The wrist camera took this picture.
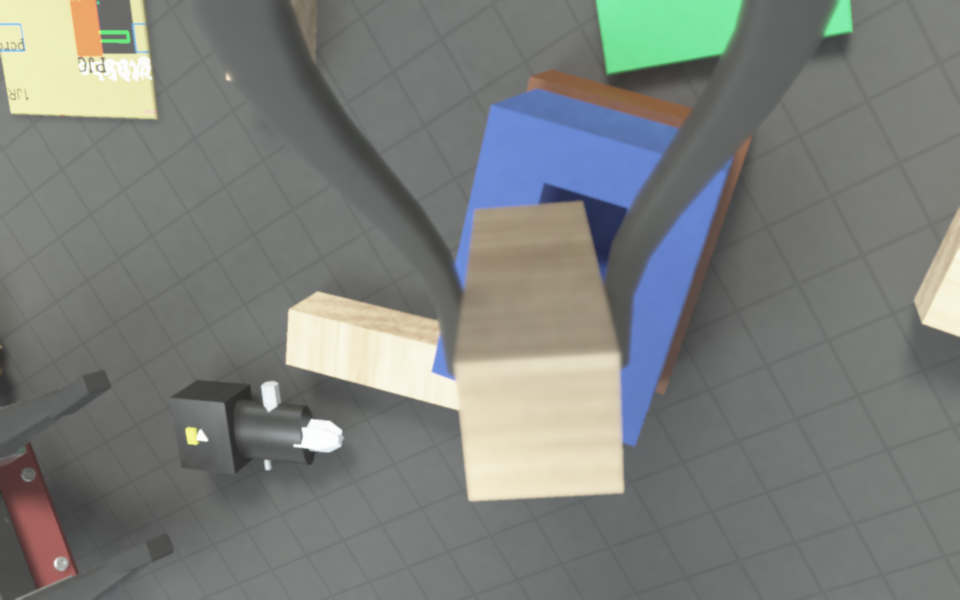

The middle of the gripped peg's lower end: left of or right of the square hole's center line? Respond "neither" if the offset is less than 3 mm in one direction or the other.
neither

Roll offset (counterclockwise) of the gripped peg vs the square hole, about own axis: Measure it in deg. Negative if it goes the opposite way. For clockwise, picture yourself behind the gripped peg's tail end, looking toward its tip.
17

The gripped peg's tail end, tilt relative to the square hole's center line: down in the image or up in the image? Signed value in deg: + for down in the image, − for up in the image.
4

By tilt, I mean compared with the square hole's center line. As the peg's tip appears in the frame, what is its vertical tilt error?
Tip tilted up

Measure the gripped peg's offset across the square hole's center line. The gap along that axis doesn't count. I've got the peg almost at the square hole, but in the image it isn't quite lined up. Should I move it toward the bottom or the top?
bottom

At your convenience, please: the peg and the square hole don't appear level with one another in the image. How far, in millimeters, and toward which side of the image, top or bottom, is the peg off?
Toward the top, 7.9 mm

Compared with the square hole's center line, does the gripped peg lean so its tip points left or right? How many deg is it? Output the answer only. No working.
16° left

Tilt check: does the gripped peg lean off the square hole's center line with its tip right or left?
left

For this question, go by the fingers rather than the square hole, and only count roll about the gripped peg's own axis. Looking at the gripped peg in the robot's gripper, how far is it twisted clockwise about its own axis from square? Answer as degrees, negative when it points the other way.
-1
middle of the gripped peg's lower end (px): [531, 255]
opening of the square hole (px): [574, 236]
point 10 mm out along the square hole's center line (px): [564, 246]
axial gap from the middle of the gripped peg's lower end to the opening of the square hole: 46.9 mm
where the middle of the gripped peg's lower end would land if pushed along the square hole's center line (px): [584, 204]
